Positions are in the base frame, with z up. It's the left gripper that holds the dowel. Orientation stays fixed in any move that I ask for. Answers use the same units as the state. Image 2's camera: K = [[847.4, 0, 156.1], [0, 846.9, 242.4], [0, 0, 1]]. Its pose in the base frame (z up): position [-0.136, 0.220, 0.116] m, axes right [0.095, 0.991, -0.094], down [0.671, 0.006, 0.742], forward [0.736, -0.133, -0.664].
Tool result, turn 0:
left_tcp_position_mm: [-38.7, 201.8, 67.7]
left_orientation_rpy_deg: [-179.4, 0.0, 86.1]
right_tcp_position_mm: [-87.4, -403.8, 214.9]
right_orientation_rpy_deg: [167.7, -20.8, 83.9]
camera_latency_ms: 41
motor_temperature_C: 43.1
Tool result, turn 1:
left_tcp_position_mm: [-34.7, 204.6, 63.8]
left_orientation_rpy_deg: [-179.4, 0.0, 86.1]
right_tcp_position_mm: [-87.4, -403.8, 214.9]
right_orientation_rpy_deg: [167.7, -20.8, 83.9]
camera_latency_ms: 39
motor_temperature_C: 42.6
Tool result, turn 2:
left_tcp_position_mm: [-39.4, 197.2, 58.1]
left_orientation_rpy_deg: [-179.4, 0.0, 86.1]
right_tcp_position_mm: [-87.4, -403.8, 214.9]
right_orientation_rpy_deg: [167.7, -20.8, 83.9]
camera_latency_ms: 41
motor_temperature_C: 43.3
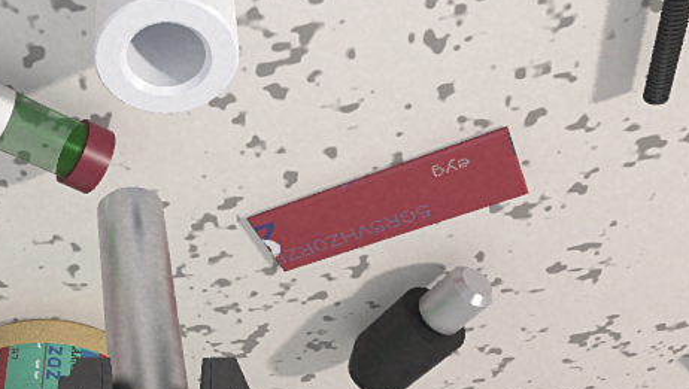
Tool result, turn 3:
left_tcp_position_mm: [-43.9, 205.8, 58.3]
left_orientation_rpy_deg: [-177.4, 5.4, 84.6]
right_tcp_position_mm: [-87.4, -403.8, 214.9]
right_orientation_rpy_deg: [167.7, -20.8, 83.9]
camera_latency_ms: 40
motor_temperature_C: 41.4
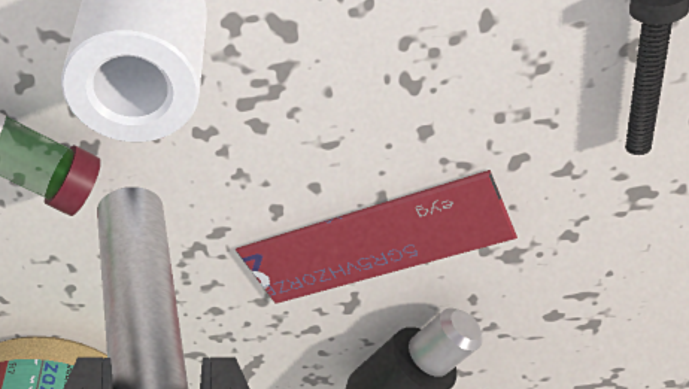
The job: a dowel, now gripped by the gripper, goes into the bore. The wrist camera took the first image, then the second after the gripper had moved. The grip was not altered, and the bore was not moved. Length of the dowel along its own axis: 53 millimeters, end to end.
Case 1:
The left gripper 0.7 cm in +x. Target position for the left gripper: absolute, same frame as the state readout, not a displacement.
[-36.9, 205.8, 58.3]
